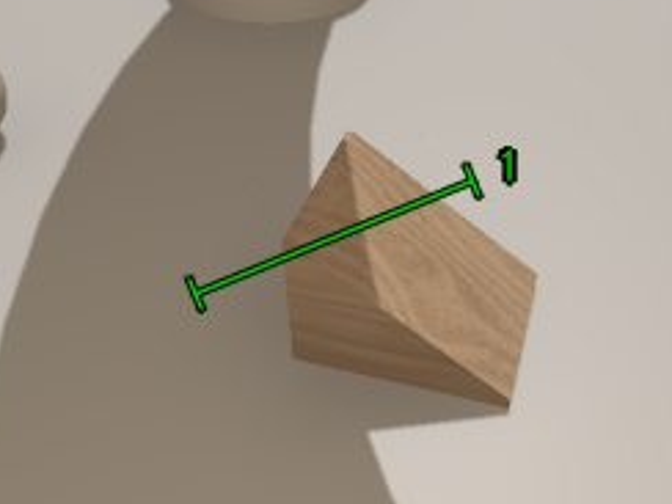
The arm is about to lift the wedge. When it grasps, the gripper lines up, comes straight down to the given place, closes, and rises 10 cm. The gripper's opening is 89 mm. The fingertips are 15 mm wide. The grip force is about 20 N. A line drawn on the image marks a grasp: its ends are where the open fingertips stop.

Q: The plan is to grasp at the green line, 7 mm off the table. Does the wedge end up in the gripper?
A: No.
